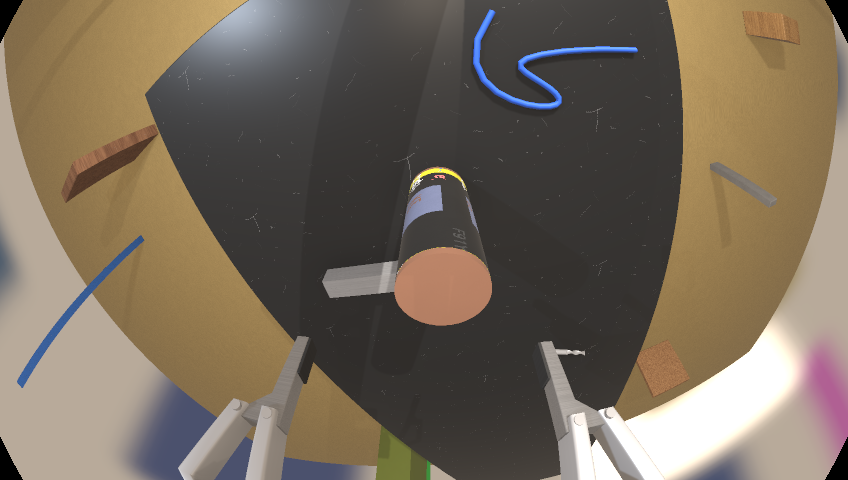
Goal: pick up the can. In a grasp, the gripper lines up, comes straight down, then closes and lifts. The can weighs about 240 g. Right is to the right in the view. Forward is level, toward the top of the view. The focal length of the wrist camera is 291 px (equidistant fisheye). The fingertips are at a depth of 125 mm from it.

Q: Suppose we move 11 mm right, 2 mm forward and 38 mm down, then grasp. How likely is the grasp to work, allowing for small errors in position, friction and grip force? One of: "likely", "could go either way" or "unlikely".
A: could go either way

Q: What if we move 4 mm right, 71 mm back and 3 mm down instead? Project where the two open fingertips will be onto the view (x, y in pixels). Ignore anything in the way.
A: (351, 404) and (509, 406)

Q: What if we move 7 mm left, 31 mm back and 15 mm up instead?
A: (310, 398) and (510, 406)

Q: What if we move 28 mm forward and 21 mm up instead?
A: (280, 340) and (567, 346)

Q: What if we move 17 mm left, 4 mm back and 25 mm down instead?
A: (301, 310) and (492, 318)

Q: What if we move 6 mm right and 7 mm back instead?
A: (330, 353) and (543, 356)

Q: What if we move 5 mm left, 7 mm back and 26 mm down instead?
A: (323, 314) and (512, 319)

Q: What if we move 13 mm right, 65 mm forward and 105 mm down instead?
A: (366, 144) and (525, 149)

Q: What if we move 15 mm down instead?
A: (322, 321) and (527, 325)
